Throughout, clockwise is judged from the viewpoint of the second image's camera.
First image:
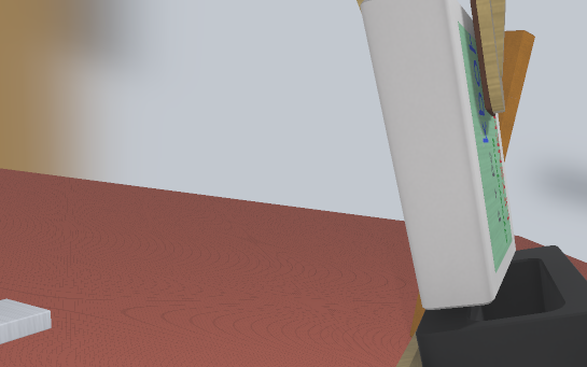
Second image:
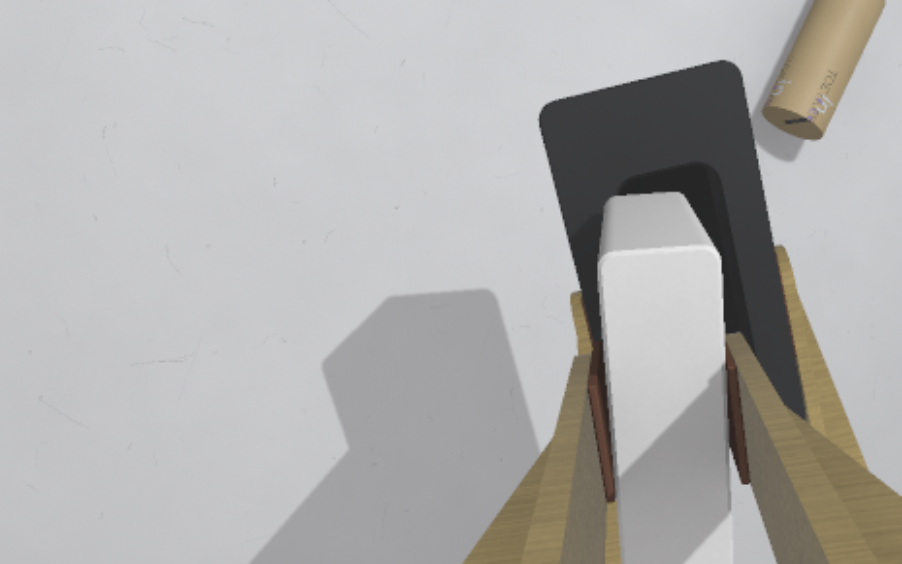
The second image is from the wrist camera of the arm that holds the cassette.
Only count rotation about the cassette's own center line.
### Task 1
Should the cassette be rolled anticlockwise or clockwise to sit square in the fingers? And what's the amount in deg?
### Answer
Anticlockwise, 4°

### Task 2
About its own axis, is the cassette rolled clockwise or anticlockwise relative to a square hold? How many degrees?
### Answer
Clockwise, 4°
